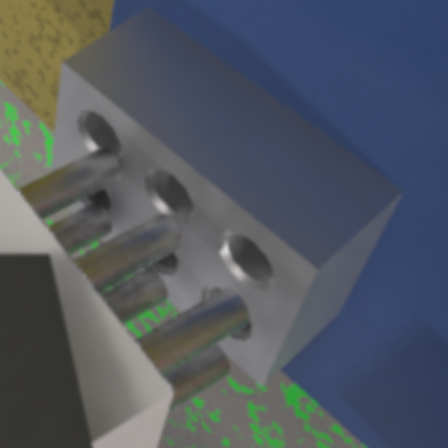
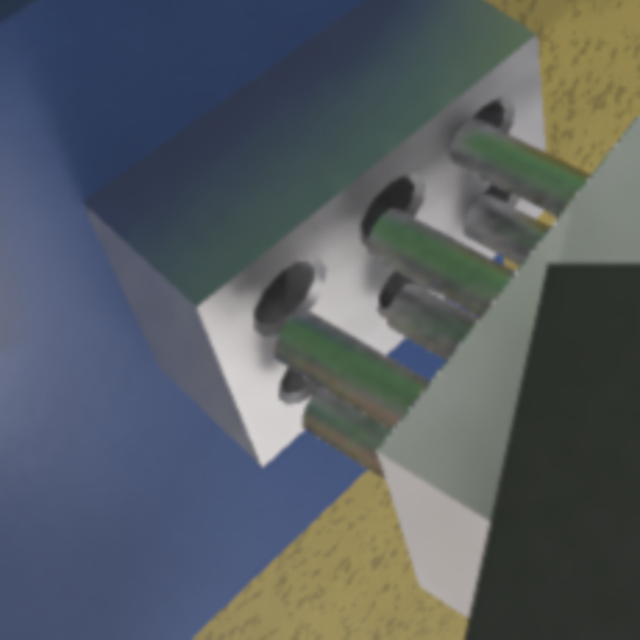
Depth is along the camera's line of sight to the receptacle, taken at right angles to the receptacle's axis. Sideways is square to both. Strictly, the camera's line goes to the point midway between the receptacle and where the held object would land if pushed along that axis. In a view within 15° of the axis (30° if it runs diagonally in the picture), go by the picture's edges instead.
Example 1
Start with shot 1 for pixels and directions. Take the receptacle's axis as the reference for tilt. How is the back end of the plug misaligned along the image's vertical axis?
Tilted up
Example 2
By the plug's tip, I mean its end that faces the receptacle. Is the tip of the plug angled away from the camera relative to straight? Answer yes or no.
no
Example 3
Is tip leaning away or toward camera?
toward
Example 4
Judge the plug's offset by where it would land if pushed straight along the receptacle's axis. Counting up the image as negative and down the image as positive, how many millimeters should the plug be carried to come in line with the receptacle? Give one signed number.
-3 mm
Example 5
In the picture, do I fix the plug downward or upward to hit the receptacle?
Fix it upward in the picture.
